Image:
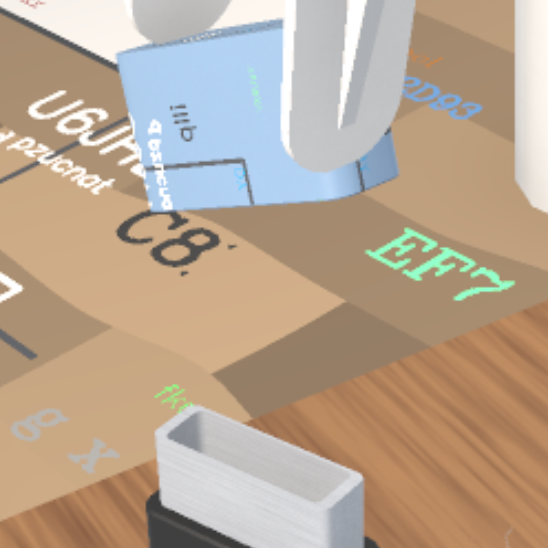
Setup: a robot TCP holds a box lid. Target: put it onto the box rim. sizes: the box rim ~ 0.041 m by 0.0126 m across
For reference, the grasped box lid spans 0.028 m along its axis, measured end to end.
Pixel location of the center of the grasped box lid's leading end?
(270, 193)

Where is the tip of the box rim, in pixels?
(256, 454)

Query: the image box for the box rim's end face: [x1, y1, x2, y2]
[150, 402, 367, 511]

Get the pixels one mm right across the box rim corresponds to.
5.4

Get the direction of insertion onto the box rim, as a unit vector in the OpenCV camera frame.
[0.07, 0.82, 0.56]

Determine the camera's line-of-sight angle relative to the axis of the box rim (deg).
53°

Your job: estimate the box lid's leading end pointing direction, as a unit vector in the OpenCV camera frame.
[0.22, 0.94, 0.25]

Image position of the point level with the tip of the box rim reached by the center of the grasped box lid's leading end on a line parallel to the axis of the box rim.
(280, 438)

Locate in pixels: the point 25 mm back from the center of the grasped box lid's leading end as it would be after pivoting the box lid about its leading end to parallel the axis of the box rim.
(265, 58)

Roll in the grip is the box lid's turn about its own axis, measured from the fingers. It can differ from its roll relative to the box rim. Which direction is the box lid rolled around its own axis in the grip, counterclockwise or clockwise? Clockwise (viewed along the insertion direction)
Counterclockwise

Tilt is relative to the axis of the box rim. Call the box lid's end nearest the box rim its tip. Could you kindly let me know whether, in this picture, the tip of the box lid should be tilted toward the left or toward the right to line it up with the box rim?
The tip should be tilted toward the left.

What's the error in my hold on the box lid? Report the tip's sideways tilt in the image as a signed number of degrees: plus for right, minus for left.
9°

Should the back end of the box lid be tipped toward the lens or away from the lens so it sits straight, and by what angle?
Toward the lens, 19°

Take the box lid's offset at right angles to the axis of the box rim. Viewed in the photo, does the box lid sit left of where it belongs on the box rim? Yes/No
No

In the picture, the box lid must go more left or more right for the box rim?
More left

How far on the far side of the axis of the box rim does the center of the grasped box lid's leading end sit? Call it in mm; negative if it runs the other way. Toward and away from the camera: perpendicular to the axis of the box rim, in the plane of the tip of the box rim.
4.8

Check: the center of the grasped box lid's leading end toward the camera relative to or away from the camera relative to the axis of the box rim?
Away
